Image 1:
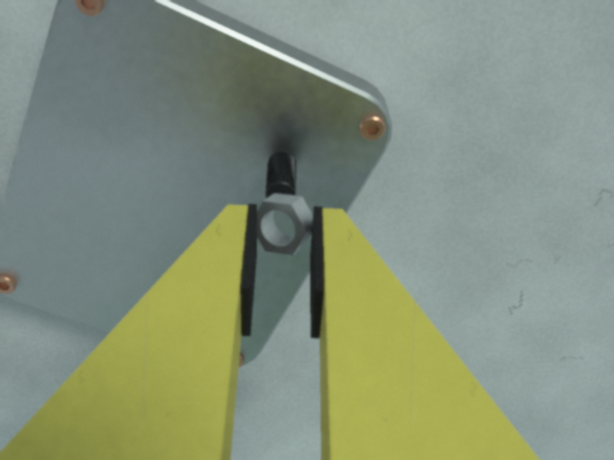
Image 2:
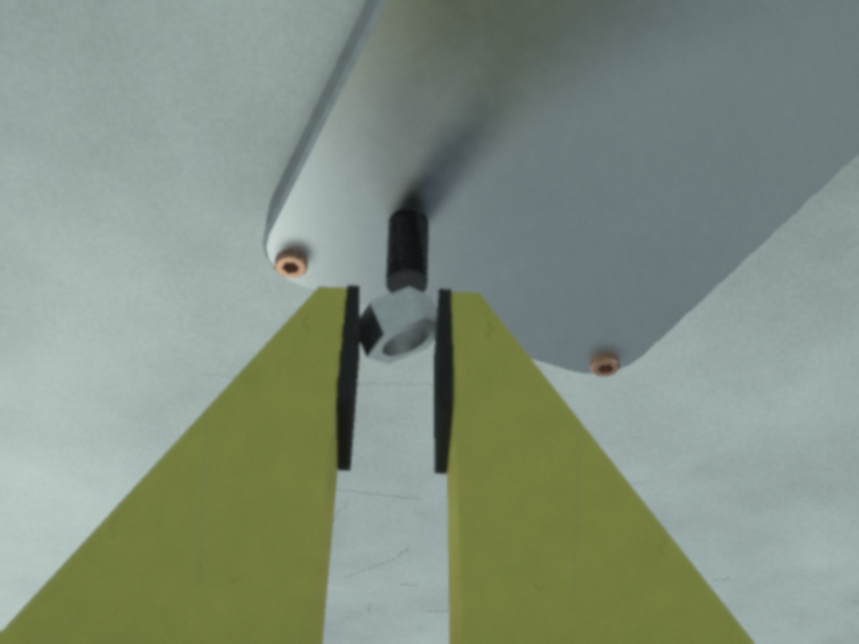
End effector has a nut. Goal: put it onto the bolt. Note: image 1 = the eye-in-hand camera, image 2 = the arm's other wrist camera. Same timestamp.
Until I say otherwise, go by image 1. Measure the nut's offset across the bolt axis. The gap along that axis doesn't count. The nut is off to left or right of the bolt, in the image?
Right

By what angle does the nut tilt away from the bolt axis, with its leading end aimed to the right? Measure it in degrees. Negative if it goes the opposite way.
24

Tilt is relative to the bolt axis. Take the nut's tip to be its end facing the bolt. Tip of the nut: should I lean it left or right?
Left.
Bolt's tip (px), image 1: (280, 195)
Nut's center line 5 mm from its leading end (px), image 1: (278, 228)
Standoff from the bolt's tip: 6 mm
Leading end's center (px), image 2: (391, 309)
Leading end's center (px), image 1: (289, 219)
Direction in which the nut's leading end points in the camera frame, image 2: [-0.39, -0.82, 0.41]
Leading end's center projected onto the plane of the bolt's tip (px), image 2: (393, 277)
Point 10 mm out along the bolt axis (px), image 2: (405, 341)

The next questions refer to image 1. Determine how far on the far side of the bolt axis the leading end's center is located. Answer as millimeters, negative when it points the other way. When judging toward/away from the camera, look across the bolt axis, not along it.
1

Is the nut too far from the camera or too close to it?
Too far from the camera, by 1 mm.

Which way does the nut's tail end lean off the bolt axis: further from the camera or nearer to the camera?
Nearer
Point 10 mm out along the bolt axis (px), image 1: (279, 225)
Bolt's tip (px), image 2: (406, 285)
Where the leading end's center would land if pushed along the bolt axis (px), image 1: (290, 202)
